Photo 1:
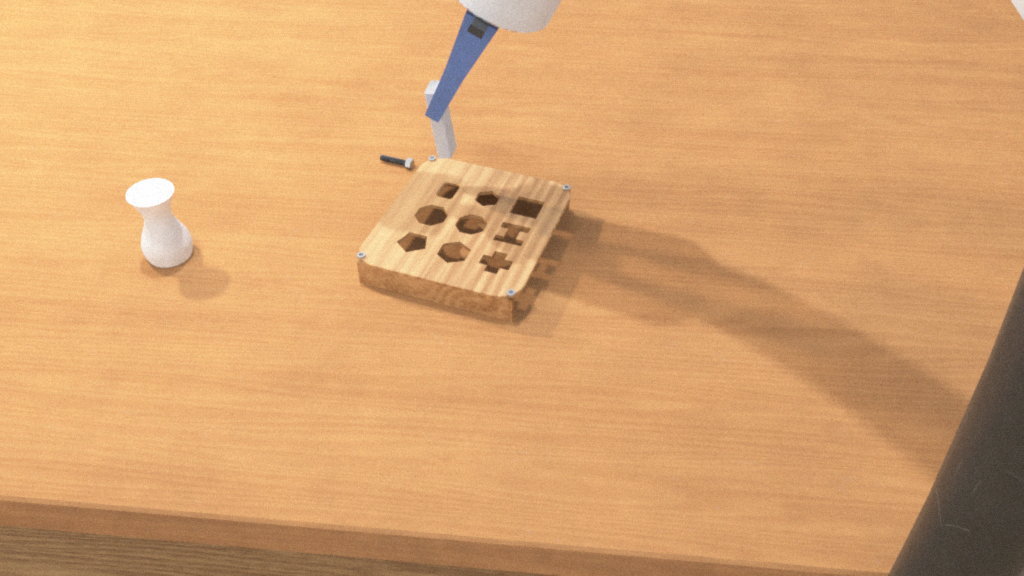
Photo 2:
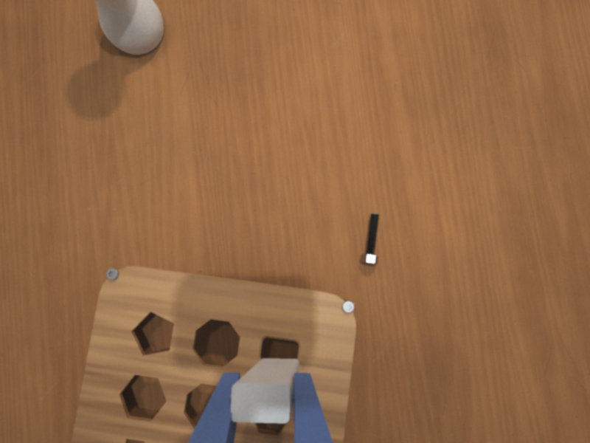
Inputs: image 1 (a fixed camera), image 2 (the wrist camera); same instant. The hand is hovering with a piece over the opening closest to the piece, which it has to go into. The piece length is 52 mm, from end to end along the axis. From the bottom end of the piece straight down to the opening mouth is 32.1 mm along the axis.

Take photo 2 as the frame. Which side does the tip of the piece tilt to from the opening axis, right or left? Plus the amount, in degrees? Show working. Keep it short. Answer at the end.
Tip at (279, 371)
50 mm back along its center line: (261, 400)
If it were straight, that would be at (270, 422)
The difference has a component of 9.3 px left
At about 3.66 px/mm, that's 9.3 / 3.66 = 2.5 mm
Its tail end leans asin(2.5 / 50) = 3° that way, so its tip points right
Final answer: right, 3°

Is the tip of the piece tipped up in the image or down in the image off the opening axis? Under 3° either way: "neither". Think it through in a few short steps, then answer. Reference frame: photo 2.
Tip at (279, 371)
50 mm back along its center line: (261, 400)
If it were straight, that would be at (270, 422)
The difference has a component of 21.2 px up in the image
At about 3.85 px/mm, that's 21.2 / 3.85 = 5.5 mm
Its tail end leans asin(5.5 / 50) = 6° that way, so its tip points down in the image
Final answer: down

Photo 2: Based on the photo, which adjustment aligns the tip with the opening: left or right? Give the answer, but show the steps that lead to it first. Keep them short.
Tip at (279, 371), opening at (279, 352)
Gap along the axis ≈ 32.1 mm
Pushed straight in, it lands at (282, 352)
Its miss has a component of 3.2 px right
Scale that way ≈ 2.07 px/mm
Offset = 3.2 / 2.07 = 1.5 mm
Final answer: left

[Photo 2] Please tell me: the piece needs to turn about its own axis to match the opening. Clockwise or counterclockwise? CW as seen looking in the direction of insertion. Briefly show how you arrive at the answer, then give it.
Across its tip, its midline runs from (259, 371) to (299, 371)
Matched to the opening, that would run from (260, 368) to (299, 374)
So it's rolled about 7° counterclockwise
Final answer: clockwise
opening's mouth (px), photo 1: (448, 189)
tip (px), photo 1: (447, 151)
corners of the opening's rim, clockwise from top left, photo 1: (445, 180), (461, 184), (451, 198), (436, 195)
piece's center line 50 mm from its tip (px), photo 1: (434, 90)
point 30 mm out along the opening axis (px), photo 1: (446, 155)
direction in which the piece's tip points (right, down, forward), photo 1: [0.12, 0.71, 0.70]
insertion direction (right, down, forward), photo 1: [0.00, 0.73, 0.68]
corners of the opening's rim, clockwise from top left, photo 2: (262, 337), (299, 342), (296, 367), (259, 362)
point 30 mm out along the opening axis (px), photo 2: (275, 369)
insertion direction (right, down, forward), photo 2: [0.01, 0.11, 0.99]
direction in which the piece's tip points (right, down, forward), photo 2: [0.06, 0.22, 0.97]
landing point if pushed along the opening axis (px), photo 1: (449, 188)
